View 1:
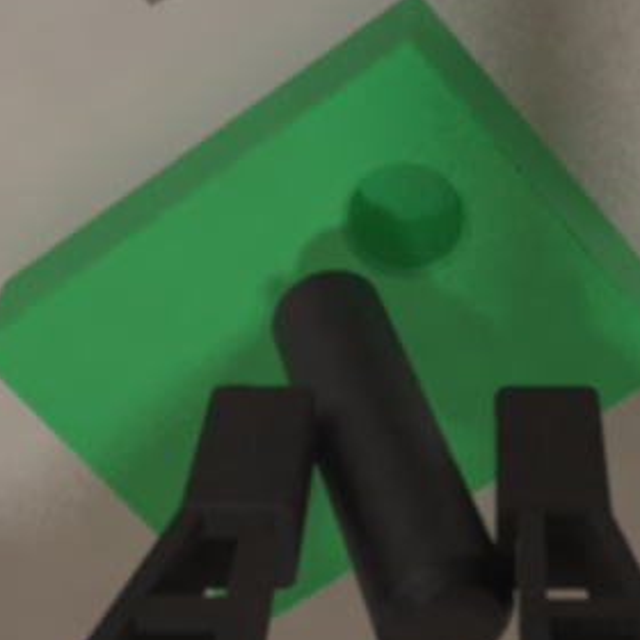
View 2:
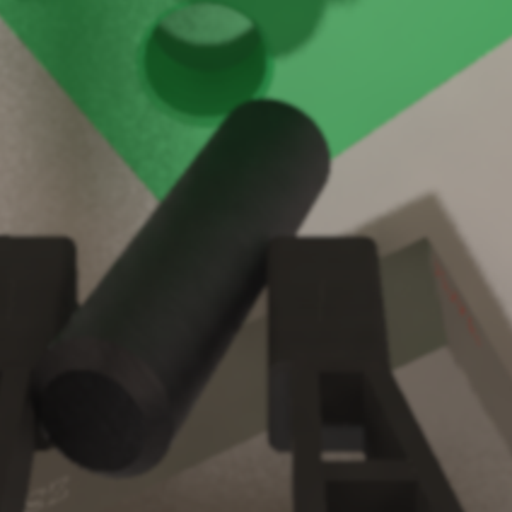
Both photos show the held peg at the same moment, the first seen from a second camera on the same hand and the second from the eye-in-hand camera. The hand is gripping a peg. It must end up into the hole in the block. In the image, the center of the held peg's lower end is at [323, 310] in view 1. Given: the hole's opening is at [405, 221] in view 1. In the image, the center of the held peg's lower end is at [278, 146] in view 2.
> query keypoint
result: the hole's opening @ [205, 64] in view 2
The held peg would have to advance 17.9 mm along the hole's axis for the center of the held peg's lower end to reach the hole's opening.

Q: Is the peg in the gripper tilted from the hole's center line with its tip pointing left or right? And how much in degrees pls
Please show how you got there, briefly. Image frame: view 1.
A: Tip at [323, 310]
30 mm back along its center line: [401, 502]
If it were straight, that would be at [290, 507]
The difference has a component of 109.0 px right
At about 11.61 px/mm, that's 109.0 / 11.61 = 9.4 mm
Its rear end leans asin(9.4 / 30) = 18° that way, so its tip points left
Final answer: left, 18°

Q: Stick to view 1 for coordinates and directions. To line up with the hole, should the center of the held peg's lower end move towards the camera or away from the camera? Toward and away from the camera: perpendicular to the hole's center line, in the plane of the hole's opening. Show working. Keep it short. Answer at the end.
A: View 1: tip at [323, 310], hole at [405, 221]
View 2: tip at [278, 146], hole at [205, 64]
Let g be the gap along the axis, d the offset away from view 1's camera, and s the offset to the right in view 1
s ≈ -7.5 mm
In view 1 it looks 9.7 mm out along the axis: 0.5 g + 0.86 d + 0.03 s = 9.7
In view 2 it looks 7.4 mm out along the axis: 0.43 g - 0.9 d - 0.07 s = 7.4
Solving: g = 18.1 mm, d = 1.0 mm
Final answer: towards

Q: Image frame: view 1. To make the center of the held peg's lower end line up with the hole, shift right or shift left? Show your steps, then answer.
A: Tip at [323, 310], hole at [405, 221]
Gap along the axis ≈ 17.9 mm
Pushed straight in, it lands at [338, 220]
Its miss has a component of 66.5 px left
Scale that way ≈ 8.86 px/mm
Offset = 66.5 / 8.86 = 7.5 mm
Final answer: right
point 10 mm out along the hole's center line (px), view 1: [401, 269]
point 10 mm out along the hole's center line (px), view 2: [202, 108]
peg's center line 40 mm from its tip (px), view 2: [120, 380]
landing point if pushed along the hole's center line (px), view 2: [276, 64]

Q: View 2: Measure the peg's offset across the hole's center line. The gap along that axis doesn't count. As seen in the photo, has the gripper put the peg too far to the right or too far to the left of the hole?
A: It has put it too far to the right.

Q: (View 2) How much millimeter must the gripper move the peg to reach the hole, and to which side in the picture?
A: 7.6 mm to the left
